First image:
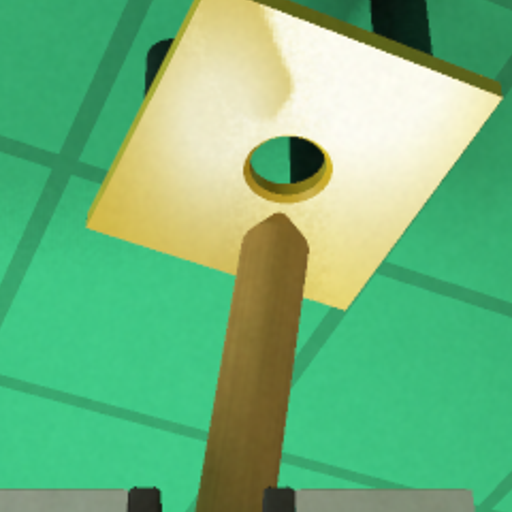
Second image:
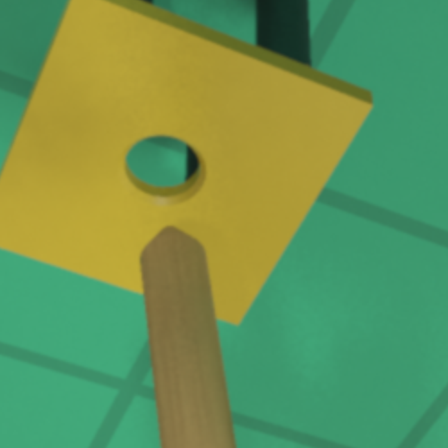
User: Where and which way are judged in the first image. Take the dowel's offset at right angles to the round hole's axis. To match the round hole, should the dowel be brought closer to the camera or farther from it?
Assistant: Farther
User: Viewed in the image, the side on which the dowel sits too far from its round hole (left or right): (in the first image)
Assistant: Left
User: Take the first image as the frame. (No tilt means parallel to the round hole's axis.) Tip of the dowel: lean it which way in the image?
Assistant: Left
